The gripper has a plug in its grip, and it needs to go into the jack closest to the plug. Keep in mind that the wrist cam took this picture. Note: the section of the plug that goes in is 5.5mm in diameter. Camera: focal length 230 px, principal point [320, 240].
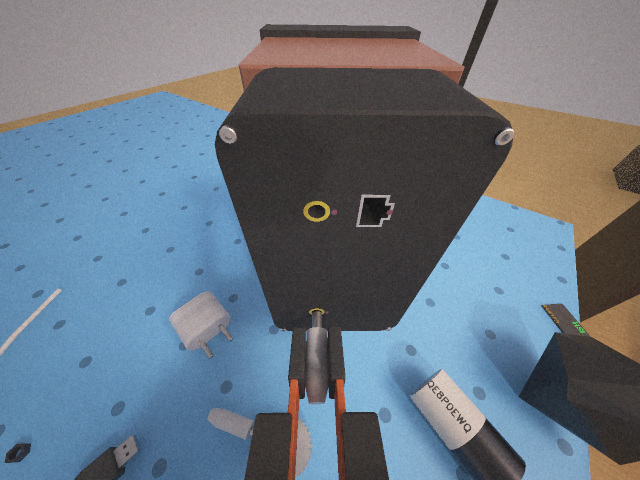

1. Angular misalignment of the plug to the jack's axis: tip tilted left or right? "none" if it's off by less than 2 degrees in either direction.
none
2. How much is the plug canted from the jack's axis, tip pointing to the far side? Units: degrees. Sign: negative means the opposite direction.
0
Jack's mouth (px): [316, 312]
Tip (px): [316, 312]
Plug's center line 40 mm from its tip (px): [316, 394]
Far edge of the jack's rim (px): [316, 314]
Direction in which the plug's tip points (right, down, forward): [-0.01, -0.74, 0.67]
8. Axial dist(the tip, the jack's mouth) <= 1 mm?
Yes
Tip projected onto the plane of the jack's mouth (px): [316, 311]
